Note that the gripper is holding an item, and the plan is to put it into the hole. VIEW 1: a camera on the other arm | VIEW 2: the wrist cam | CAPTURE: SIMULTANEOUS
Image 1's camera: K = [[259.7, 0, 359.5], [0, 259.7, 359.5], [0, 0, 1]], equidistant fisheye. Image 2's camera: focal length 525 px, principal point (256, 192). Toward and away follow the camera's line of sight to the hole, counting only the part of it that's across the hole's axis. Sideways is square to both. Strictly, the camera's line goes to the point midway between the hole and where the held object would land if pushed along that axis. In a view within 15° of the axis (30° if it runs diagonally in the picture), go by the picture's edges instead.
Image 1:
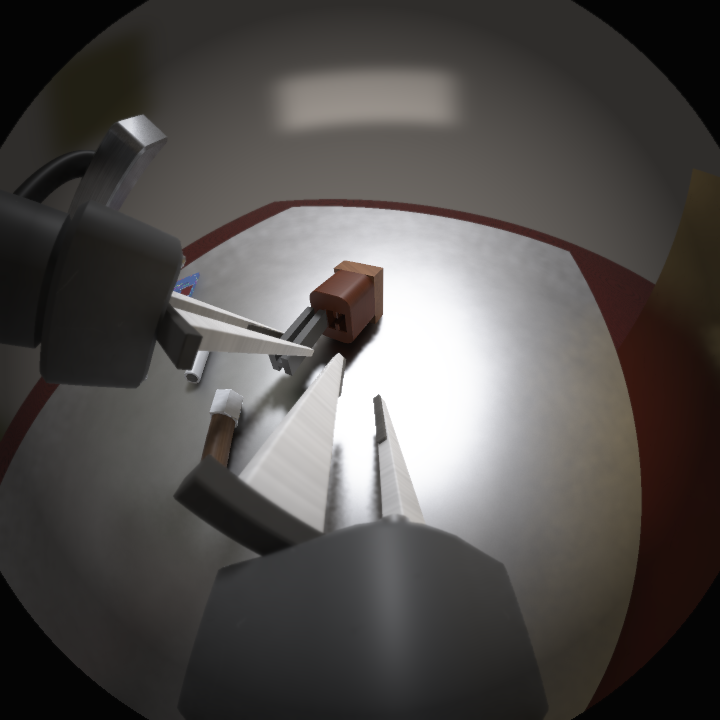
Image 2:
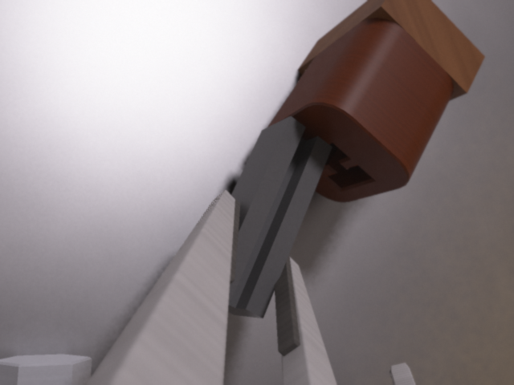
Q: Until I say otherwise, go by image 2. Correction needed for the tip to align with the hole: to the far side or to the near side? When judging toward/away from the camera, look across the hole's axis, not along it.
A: far side

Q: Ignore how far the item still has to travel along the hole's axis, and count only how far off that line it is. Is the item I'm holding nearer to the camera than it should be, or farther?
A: It's nearer than it should be.

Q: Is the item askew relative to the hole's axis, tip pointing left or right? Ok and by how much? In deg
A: 8° left

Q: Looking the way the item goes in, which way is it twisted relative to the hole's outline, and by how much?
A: Clockwise, 4°

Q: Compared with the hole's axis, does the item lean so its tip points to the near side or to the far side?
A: near side

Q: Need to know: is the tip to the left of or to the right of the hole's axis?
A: left

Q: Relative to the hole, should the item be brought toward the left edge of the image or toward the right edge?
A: It should be brought toward the right edge.
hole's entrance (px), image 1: (335, 321)
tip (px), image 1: (317, 316)
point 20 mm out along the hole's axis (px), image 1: (320, 337)
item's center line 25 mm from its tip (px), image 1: (301, 337)
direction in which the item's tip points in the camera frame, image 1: [0.37, -0.69, 0.62]
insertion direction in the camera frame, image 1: [0.49, -0.66, 0.57]
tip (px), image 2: (296, 138)
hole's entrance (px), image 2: (336, 168)
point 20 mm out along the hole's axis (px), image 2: (306, 221)
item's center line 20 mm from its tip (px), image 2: (270, 196)
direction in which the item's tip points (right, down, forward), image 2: [0.38, -0.85, 0.37]
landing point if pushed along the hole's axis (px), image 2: (298, 134)
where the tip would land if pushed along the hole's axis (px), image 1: (318, 315)
